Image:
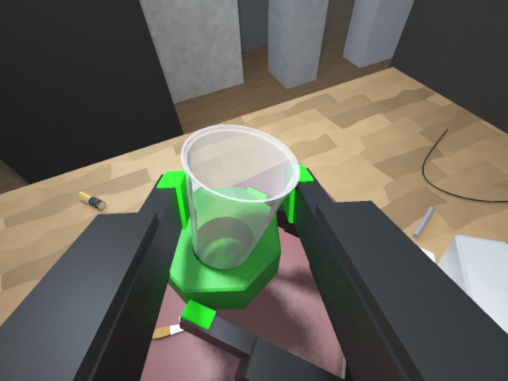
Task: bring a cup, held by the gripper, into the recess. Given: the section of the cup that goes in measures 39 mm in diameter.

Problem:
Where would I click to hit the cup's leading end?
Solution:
[223, 241]
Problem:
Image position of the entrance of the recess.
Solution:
[223, 241]
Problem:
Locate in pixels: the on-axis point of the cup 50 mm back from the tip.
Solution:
[235, 186]
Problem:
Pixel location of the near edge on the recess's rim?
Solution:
[227, 270]
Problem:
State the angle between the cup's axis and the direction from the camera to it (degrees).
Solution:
34.1°
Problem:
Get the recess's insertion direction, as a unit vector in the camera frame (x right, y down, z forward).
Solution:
[0.01, 0.69, 0.72]
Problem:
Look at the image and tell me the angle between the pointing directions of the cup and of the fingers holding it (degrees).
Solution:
71.7°
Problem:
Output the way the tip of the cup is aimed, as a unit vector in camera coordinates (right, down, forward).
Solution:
[-0.19, 0.69, 0.70]
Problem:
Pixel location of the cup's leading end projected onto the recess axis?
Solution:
[223, 237]
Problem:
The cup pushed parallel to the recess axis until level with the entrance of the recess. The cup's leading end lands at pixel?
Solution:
[223, 245]
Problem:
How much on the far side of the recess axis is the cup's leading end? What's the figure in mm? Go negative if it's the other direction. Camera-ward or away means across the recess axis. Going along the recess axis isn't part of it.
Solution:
-3
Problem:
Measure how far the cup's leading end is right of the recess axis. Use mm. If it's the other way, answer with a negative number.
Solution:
0
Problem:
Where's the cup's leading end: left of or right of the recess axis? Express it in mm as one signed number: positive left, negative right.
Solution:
0
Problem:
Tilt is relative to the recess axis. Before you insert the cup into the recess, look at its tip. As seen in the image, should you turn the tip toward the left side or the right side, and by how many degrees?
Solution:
The right side, 11.6 degrees
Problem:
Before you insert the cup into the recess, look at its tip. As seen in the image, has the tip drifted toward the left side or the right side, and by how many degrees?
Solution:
The left side, 11.6 degrees
